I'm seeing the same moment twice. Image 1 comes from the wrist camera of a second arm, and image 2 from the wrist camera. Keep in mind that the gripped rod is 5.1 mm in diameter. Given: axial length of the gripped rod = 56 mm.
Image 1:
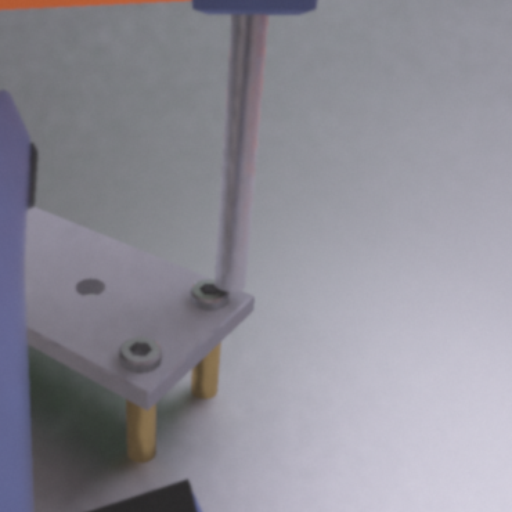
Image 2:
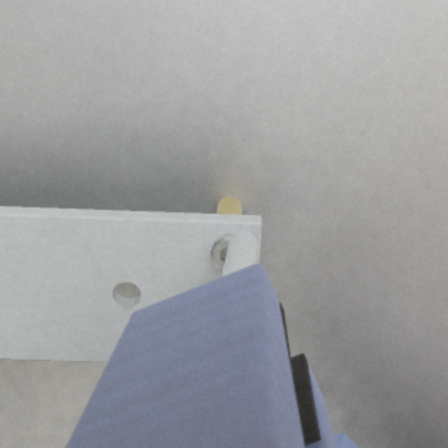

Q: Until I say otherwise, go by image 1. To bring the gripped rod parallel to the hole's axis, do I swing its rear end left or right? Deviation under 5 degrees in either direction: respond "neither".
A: neither

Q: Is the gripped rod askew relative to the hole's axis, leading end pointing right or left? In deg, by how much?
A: 0.7 degrees left

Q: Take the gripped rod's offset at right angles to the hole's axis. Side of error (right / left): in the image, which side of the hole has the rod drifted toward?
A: Right

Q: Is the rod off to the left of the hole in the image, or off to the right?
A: It's off to the right.

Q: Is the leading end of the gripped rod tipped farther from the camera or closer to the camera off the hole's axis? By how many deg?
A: 7.2 degrees closer

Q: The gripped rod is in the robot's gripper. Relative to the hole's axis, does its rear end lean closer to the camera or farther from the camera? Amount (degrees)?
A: 7.2 degrees farther

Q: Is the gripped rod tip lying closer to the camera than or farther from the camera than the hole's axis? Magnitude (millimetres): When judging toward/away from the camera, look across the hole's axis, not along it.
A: 3 mm closer
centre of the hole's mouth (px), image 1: (90, 287)
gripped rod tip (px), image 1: (229, 284)
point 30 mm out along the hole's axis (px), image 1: (80, 129)
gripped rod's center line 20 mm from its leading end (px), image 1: (238, 171)
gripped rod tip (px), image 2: (243, 245)
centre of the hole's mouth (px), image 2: (126, 294)
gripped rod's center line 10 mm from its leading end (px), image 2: (240, 263)
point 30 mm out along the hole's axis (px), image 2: (100, 389)
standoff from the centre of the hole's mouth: 3 mm
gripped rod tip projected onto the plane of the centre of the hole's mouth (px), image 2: (243, 239)
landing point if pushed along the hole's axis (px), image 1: (228, 297)

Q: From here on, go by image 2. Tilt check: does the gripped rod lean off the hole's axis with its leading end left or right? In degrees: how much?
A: 4.4 degrees right

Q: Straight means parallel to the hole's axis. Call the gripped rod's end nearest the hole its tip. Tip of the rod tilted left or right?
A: Right
